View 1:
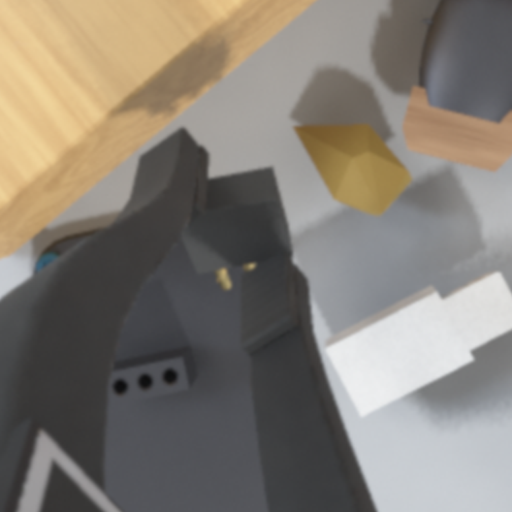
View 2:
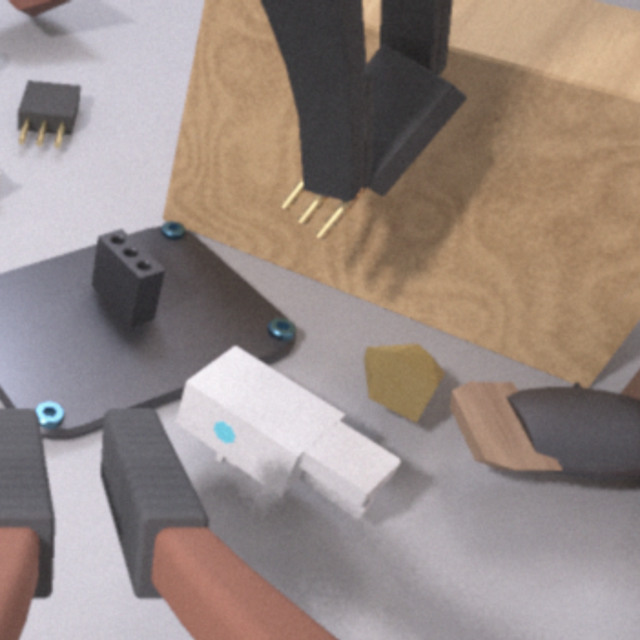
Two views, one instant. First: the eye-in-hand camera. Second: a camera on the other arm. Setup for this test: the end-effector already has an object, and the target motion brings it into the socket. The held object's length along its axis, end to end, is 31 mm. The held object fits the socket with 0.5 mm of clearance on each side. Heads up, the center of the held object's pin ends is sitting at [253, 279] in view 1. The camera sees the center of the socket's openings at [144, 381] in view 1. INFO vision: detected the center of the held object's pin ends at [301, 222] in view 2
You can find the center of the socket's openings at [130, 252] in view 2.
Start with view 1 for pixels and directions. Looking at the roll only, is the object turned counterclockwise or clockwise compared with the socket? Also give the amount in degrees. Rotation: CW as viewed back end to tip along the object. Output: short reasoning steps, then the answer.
Across its tip, its midline runs from [220, 285] to [287, 273]
Matched to the socket, that would run from [220, 286] to [287, 272]
So it's rolled about 2° clockwise
=> 2 degrees clockwise
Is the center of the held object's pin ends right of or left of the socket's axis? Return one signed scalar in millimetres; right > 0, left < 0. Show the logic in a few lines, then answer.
Tip at [253, 279], socket at [144, 381]
Gap along the axis ≈ 19.2 mm
Pushed straight in, it lands at [260, 268]
Its miss has a component of 115.9 px right
Scale that way ≈ 5.11 px/mm
Offset = 115.9 / 5.11 = 22.7 mm
=> 22.7
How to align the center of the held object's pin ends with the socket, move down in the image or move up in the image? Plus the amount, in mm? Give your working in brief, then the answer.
Tip at [253, 279], socket at [144, 381]
Gap along the axis ≈ 19.2 mm
Pushed straight in, it lands at [260, 268]
Its miss has a component of 114.8 px up in the image
Scale that way ≈ 5.15 px/mm
Offset = 114.8 / 5.15 = 22.3 mm
=> 22.3 mm down
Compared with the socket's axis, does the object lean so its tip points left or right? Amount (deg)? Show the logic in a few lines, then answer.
Tip at [253, 279]
30 mm back along its center line: [223, 193]
If it were straight, that would be at [240, 301]
The difference has a component of 19.0 px left
At about 6.61 px/mm, that's 19.0 / 6.61 = 2.9 mm
Its back end leans asin(2.9 / 30) = 6° that way, so its tip points right
=> 6 degrees right
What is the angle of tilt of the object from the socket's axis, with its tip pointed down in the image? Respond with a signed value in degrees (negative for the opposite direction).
32
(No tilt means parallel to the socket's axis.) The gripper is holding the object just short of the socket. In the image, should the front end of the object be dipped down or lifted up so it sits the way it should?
up
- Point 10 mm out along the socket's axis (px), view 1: [135, 392]
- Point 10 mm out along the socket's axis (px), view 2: [137, 212]
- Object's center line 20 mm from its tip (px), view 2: [379, 125]
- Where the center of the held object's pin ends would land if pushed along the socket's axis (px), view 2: [274, 303]
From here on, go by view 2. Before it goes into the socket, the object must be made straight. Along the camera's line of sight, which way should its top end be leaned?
Toward the camera
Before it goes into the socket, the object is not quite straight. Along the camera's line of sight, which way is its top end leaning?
Away from the camera
